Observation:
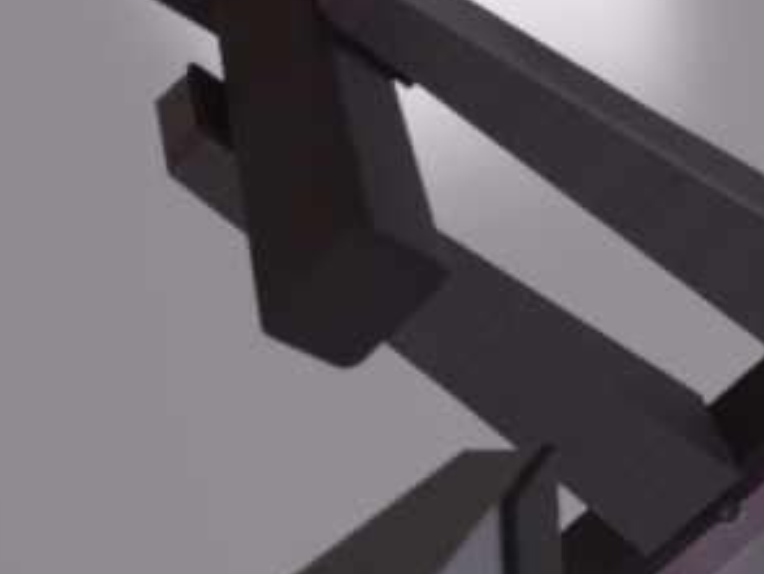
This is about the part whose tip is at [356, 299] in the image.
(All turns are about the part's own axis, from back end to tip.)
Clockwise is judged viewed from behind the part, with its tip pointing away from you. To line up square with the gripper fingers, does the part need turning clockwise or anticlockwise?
Anticlockwise
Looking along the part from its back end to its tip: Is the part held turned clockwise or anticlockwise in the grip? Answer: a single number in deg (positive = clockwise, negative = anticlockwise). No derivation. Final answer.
+4
